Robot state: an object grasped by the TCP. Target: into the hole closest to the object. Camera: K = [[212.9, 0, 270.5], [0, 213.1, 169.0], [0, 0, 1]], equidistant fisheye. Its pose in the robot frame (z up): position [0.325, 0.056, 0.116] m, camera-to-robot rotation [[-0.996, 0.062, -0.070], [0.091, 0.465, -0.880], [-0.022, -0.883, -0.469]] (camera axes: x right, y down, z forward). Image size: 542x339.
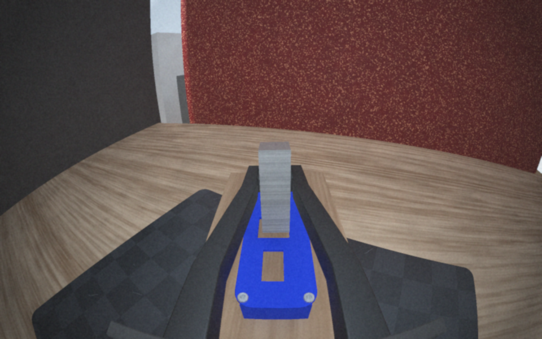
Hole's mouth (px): (273, 226)
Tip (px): (275, 224)
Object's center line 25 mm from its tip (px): (275, 194)
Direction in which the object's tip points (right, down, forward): [0.02, 0.93, 0.38]
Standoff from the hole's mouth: 8 mm
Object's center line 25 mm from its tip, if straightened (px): (275, 196)
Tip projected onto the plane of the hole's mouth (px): (275, 232)
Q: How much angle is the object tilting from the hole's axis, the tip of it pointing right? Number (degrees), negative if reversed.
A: 0.2
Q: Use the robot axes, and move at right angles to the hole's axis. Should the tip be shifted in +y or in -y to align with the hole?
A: -y
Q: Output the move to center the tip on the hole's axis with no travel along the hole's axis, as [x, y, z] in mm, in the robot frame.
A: [1.1, -5.8, 0.0]
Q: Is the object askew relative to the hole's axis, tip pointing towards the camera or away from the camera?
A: Towards
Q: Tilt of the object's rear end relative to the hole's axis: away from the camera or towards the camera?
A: Away
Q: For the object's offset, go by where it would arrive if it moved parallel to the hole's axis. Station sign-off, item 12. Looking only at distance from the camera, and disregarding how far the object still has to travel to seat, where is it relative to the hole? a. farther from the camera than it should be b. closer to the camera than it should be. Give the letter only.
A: b
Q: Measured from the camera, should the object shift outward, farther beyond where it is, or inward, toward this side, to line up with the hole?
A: Outward
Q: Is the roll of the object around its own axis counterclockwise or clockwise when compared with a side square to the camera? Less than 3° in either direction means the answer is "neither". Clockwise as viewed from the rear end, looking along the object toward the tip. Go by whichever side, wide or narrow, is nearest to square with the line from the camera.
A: neither
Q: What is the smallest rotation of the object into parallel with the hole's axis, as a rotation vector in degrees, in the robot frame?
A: [-6, 0, 0]
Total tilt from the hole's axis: 5.8°
